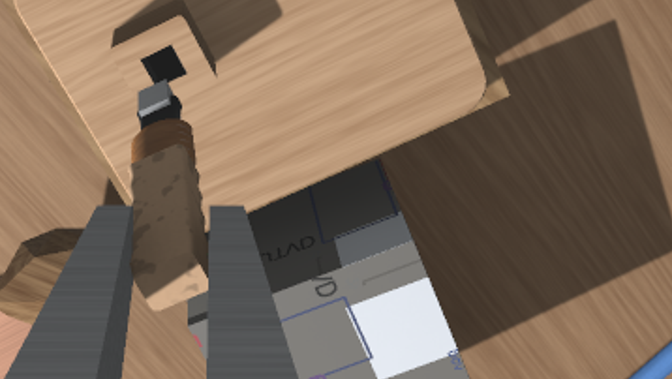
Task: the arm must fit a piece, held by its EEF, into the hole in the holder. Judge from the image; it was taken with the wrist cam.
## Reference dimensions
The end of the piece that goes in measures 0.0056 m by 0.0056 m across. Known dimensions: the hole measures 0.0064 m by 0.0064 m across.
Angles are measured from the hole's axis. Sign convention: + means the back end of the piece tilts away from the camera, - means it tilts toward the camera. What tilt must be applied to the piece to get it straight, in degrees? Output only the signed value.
-3
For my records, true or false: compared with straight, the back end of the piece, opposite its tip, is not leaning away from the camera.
False
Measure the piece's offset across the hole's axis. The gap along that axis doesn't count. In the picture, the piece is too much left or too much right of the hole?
Too much left
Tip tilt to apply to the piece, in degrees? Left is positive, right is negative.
-3°
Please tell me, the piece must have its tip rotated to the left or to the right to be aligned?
To the right.
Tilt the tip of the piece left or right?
Right
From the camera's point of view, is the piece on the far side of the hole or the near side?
The far side
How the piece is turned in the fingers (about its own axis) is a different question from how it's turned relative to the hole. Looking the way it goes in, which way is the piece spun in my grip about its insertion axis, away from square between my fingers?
Counterclockwise
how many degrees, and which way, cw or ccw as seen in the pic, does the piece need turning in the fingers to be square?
24° cw
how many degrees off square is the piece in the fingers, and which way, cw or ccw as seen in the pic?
24° ccw
